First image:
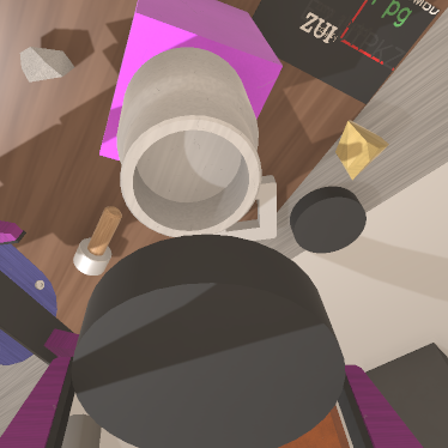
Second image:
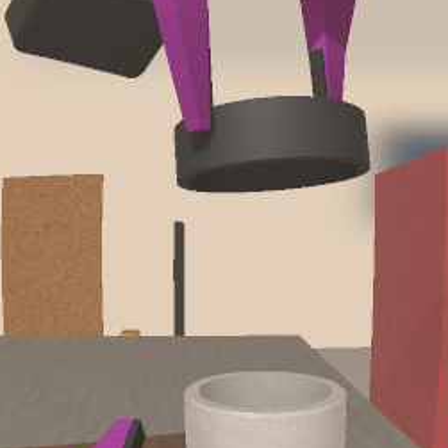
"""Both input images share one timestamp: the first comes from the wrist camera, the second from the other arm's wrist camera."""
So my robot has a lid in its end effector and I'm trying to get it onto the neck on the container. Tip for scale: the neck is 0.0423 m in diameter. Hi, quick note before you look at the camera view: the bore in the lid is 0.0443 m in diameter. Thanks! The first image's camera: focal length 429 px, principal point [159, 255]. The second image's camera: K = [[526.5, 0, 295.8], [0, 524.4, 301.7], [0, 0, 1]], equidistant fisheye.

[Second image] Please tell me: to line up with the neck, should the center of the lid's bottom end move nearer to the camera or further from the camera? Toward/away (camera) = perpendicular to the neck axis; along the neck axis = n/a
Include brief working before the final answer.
The second image: leading end at [274, 178], neck at [265, 389]
The first image: leading end at [202, 332], neck at [190, 184]
Let g be the gap along the axis, d the offset away from the second image's camera, and s the offset to the right in the second image
s ≈ 1.6 mm
In the second image it looks 51.9 mm out along the axis: 0.96 g + 0.27 d = 51.9
In the first image it looks -0.1 mm across the axis (right is positive): 0.85 d + 0.52 s = -0.1
Solving: g = 54.4 mm, d = -1.1 mm
So: Further
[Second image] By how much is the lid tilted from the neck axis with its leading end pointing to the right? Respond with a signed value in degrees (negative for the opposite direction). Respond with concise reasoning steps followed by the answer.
Leading end at [274, 178]
10 mm back along its center line: [270, 139]
If it were straight, that would be at [274, 139]
The difference has a component of 3.8 px to the left
At about 3.98 px/mm, that's 3.8 / 3.98 = 1.0 mm
Its back end leans asin(1.0 / 10) = 6° that way, so its leading end points to the right
So: 6
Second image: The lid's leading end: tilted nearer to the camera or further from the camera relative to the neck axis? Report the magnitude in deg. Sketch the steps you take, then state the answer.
If it were straight, the lid would be seen about 98° from end-on
It's seen about 99° from end-on
Its back end leans 99 - 98 = 1° further from the camera, so its leading end points nearer to the camera
So: 1° nearer
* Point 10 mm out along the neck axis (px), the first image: [192, 203]
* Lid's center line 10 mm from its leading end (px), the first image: [204, 371]
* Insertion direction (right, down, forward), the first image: [0.01, -0.65, 0.76]
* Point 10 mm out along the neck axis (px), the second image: [265, 351]
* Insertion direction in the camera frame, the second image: [-0.01, 0.99, 0.10]
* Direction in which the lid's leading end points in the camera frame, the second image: [0.08, 0.99, 0.08]
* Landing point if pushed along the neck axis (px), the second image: [271, 390]
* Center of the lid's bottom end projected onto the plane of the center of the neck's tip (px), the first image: [190, 190]
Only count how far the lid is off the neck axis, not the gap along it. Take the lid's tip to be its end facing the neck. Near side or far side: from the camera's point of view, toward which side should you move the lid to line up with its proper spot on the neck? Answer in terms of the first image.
Near side
